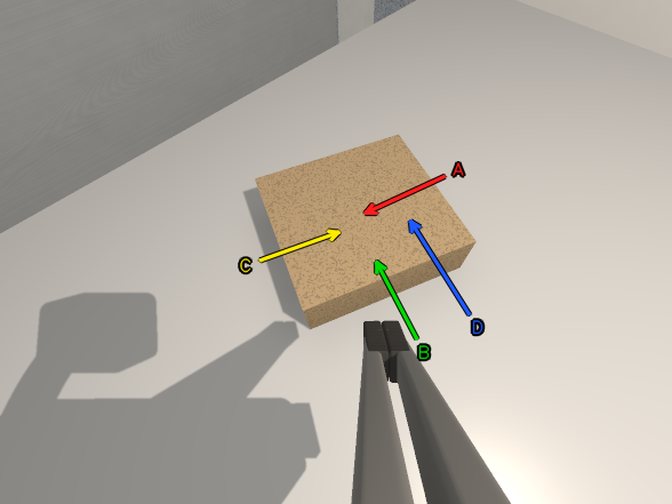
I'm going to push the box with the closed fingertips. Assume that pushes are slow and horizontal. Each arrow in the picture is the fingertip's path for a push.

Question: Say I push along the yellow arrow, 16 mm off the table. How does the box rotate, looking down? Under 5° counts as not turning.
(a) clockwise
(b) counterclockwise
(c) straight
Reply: c
